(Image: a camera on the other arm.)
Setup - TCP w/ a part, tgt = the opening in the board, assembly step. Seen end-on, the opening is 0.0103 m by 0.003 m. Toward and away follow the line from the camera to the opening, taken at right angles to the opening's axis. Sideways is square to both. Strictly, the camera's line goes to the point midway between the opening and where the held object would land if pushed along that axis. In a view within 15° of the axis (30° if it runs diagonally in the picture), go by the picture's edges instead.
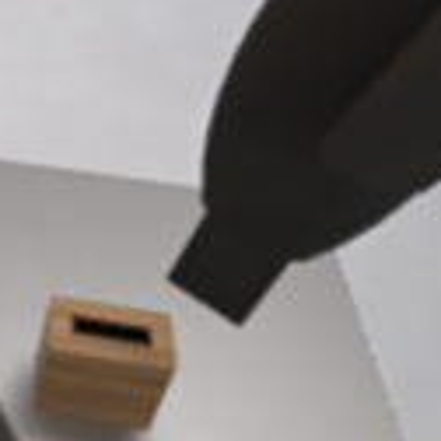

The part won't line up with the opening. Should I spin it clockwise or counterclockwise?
Spin it 31° counterclockwise.
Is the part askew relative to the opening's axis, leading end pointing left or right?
Left
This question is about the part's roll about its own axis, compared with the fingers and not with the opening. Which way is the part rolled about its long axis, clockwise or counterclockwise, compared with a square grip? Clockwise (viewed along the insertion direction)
Clockwise
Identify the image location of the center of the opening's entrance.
(111, 330)
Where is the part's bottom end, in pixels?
(205, 297)
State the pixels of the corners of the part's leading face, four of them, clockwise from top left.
(175, 269), (246, 315), (238, 327), (166, 280)
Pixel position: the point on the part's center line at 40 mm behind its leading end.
(381, 37)
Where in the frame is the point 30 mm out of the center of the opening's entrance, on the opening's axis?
(169, 164)
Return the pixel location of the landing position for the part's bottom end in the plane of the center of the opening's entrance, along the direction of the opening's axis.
(182, 349)
